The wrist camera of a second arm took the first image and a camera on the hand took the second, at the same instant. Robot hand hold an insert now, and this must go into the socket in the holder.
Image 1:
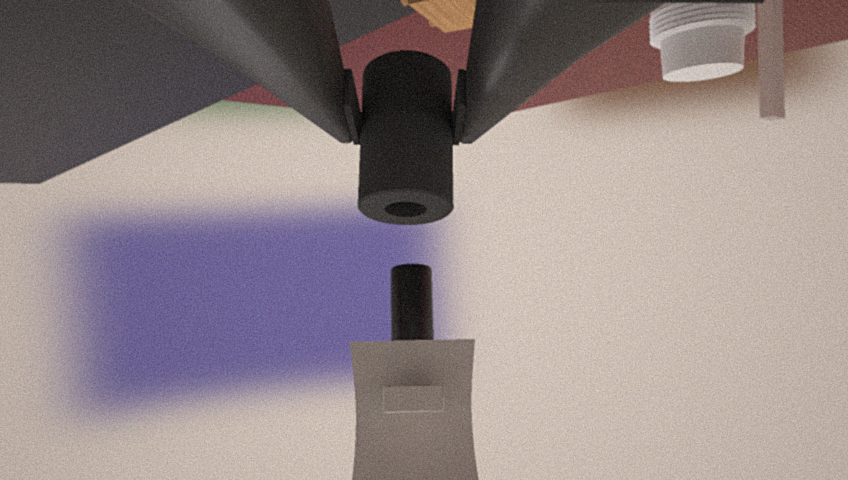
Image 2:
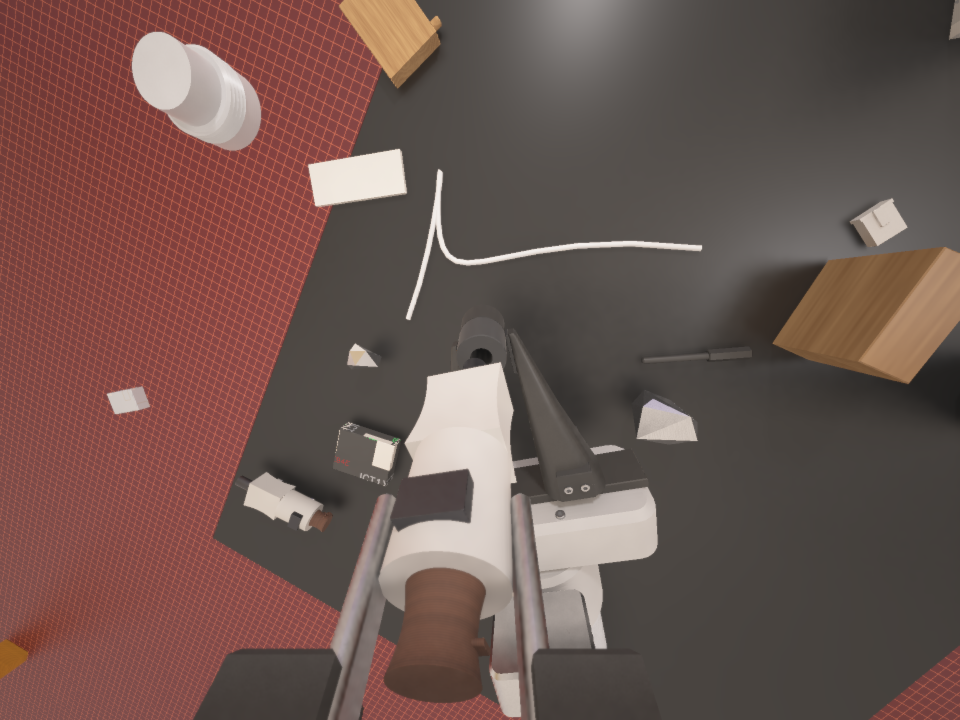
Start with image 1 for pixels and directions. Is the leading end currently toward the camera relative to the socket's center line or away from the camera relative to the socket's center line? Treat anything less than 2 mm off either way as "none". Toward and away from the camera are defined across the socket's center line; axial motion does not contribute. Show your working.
Image 1: leading end at (411, 268), socket at (405, 209)
Image 2: leading end at (475, 367), socket at (481, 358)
Let g be the gap along the axis, d the offset away from image 1's camera, and s the offset to the right in image 1
s ≈ 1.3 mm
In image 1 it looks 12.5 mm out along the axis: 0.93 g + 0.36 d = 12.5
In image 2 it looks 3.6 mm out along the axis: 0.5 g - 0.83 d + 0.24 s = 3.6
Solving: g = 12.1 mm, d = 3.4 mm
=> Away

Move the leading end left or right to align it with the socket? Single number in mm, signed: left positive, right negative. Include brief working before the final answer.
Leading end at (411, 268), socket at (405, 209)
Gap along the axis ≈ 12.2 mm
Pushed straight in, it lands at (411, 215)
Its miss has a component of 5.9 px right
Scale that way ≈ 4.63 px/mm
Offset = 5.9 / 4.63 = 1.3 mm
=> +1.3

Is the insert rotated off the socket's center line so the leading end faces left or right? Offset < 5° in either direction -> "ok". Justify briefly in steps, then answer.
Leading end at (411, 268)
30 mm back along its center line: (414, 416)
If it were straight, that would be at (409, 416)
The difference has a component of 4.2 px right
At about 5.1 px/mm, that's 4.2 / 5.1 = 0.8 mm
Its back end leans asin(0.8 / 30) = 2° that way, so its leading end points left
=> ok

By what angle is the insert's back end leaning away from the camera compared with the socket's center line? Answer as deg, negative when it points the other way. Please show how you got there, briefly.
If it were straight, the insert would be seen about 75° from end-on
It's seen about 75° from end-on
Its back end leans 75 - 75 = 0°
=> 0
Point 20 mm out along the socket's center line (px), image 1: (404, 301)
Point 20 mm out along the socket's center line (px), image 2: (480, 386)
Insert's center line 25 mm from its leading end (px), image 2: (469, 410)
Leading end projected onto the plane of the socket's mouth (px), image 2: (476, 351)
